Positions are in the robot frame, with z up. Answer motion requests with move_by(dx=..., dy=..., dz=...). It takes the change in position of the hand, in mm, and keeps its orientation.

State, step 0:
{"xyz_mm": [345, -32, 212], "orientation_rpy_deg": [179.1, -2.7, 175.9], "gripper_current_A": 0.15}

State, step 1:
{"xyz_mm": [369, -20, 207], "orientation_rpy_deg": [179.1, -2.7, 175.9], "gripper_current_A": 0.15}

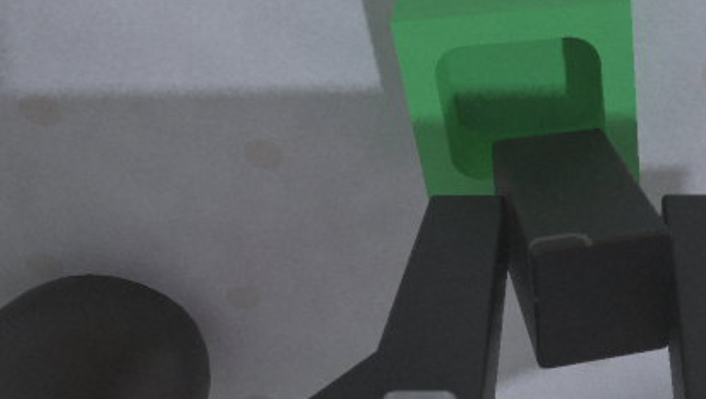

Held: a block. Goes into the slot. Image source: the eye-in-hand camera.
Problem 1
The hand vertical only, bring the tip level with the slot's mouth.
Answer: move_by(dx=0, dy=0, dz=-3)
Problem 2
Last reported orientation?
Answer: [179.1, -2.7, 175.9]
